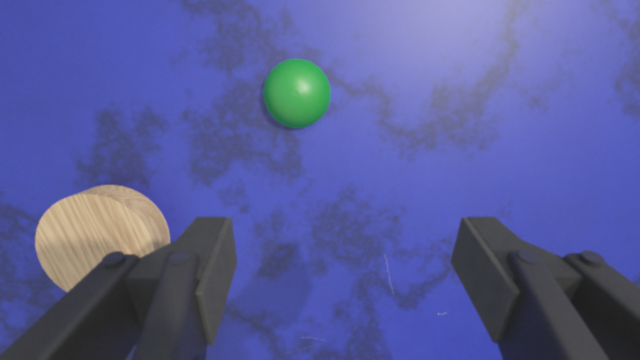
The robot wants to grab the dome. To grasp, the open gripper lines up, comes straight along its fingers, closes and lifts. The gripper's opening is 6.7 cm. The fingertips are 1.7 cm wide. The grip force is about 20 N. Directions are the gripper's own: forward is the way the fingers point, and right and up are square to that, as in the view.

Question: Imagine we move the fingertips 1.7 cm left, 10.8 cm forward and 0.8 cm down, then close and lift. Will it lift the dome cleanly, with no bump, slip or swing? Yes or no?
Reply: No

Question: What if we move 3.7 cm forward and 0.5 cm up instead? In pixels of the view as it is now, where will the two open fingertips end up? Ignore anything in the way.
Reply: (253, 171) and (422, 171)
